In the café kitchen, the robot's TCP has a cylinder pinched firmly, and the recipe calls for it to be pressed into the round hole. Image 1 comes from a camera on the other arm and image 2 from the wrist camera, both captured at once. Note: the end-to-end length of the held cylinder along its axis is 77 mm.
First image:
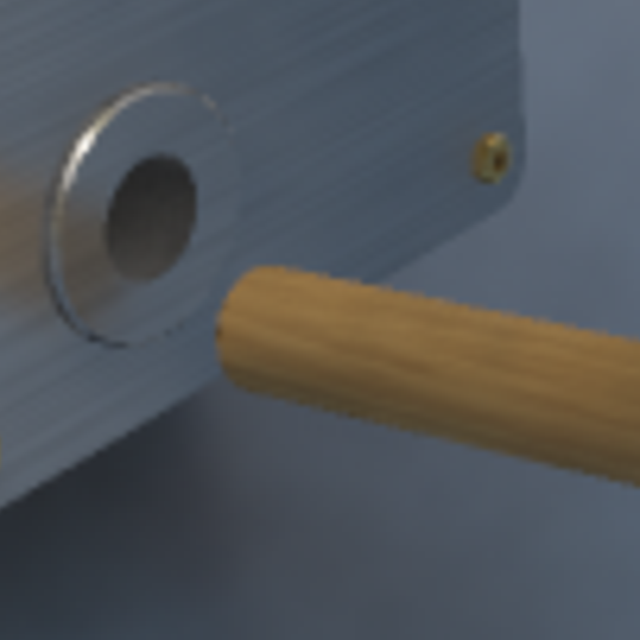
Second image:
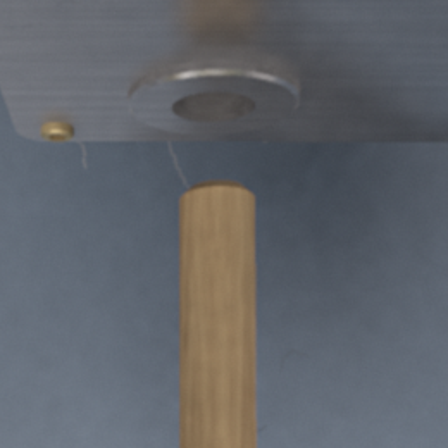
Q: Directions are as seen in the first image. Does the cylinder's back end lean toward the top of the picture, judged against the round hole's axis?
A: Yes
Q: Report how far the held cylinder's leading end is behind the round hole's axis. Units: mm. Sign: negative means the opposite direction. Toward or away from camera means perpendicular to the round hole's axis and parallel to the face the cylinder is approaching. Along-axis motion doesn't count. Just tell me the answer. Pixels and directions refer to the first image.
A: 5.2
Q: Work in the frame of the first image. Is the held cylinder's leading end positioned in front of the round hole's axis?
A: No
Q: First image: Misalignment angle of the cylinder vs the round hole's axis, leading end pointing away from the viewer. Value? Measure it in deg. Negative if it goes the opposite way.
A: 3.1
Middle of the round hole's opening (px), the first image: [152, 218]
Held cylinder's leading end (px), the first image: [248, 326]
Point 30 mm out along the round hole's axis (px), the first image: [475, 318]
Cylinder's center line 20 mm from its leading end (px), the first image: [460, 373]
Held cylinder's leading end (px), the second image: [216, 189]
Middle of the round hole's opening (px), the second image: [213, 107]
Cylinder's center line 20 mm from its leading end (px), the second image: [217, 348]
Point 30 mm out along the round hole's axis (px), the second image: [212, 366]
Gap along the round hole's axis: 7.5 mm
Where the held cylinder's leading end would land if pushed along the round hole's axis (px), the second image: [217, 128]
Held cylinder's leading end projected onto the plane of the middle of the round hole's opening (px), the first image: [174, 301]
